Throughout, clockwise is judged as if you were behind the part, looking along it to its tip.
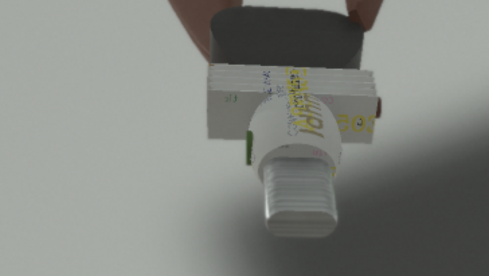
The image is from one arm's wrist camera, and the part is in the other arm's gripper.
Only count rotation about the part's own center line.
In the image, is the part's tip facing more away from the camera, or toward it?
Toward

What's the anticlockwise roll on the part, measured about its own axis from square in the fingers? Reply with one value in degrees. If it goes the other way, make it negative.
28

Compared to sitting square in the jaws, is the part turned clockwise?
No
